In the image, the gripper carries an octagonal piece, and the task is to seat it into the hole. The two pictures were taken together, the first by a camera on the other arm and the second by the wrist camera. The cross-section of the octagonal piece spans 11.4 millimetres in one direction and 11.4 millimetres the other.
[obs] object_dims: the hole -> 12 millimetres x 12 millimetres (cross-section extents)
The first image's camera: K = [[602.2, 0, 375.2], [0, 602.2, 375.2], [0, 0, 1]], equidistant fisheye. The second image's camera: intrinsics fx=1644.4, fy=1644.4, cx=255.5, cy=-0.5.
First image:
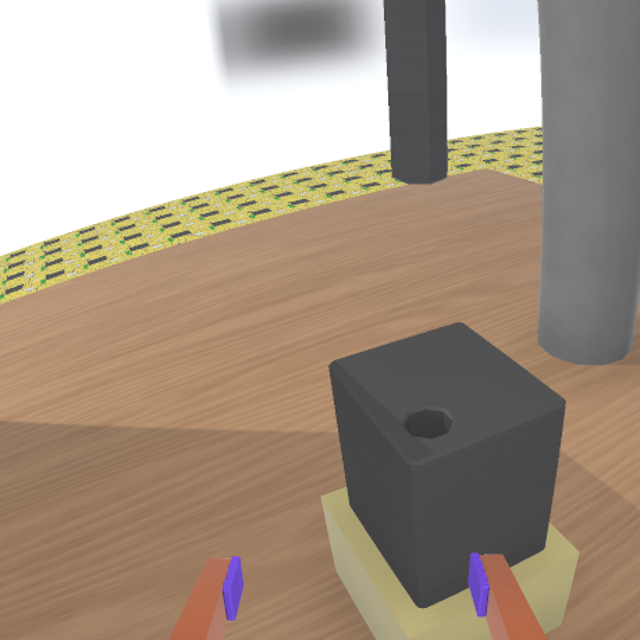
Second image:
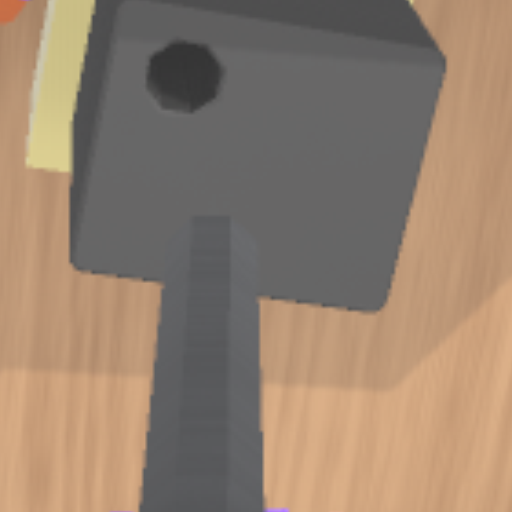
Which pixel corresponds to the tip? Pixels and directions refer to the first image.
(420, 176)

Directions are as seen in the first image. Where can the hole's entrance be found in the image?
(428, 421)

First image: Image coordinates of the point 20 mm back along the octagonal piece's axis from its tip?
(417, 83)

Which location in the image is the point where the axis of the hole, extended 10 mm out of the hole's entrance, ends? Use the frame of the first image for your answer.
(427, 389)

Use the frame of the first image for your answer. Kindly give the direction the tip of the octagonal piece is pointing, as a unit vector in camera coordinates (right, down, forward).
[0.05, 0.79, 0.62]

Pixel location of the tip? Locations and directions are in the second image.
(212, 256)

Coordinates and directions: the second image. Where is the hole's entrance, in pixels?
(183, 79)

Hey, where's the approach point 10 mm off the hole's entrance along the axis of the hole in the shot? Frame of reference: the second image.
(187, 100)

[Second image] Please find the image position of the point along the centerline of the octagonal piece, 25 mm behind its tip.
(208, 348)

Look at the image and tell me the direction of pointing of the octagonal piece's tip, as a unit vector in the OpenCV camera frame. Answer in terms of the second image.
[-0.01, -0.27, 0.96]

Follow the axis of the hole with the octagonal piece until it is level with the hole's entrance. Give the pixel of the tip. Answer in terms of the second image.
(182, 83)

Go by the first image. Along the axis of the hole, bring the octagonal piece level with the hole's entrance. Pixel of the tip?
(431, 420)

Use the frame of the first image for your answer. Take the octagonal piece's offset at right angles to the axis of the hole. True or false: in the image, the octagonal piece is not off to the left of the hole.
True

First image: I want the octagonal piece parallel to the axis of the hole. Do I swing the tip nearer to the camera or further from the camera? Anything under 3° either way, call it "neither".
Nearer

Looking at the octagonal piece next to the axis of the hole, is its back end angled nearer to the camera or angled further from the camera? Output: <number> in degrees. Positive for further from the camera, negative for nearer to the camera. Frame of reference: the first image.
-5.1

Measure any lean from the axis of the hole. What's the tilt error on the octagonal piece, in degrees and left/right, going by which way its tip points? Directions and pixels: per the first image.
2.0° left

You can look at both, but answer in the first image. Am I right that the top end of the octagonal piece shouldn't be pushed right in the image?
Yes
